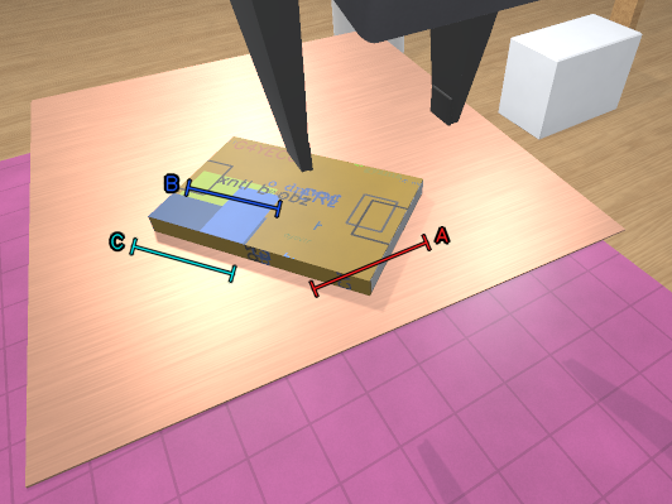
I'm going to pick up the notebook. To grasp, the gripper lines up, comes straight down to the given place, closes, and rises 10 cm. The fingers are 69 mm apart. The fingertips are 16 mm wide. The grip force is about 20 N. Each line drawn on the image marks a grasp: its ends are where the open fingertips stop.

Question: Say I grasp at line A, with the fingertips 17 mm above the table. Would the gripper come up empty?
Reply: Yes.
